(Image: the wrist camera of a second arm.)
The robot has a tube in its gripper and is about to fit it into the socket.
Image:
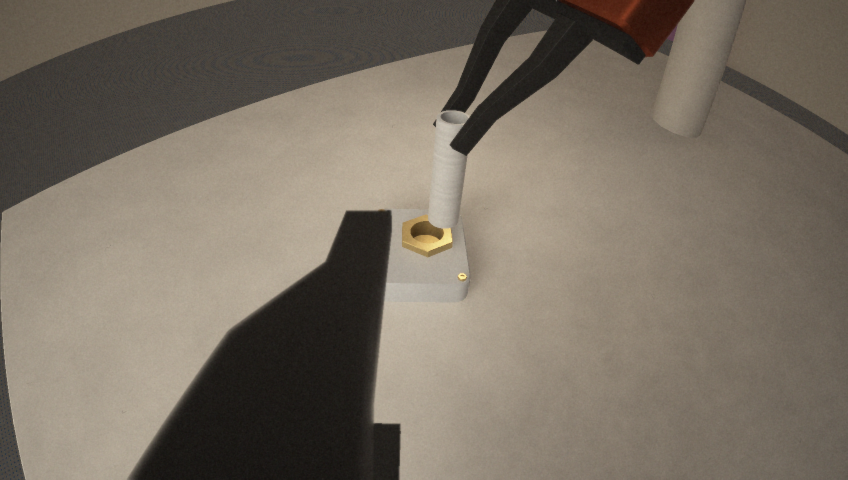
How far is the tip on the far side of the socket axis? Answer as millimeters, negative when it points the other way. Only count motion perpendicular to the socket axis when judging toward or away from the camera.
+5.7

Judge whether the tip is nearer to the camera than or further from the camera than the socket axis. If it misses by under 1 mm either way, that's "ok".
Further

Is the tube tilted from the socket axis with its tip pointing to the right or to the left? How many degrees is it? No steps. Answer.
Left, 0.3°
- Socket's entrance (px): (427, 231)
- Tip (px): (443, 218)
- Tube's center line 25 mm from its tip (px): (447, 185)
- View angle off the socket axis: 48.9°
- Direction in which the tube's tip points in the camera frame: [-0.05, 0.75, 0.66]
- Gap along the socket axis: 7.0 mm
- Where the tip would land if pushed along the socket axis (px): (442, 227)
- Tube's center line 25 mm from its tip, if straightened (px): (446, 185)
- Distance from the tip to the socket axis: 10.7 mm
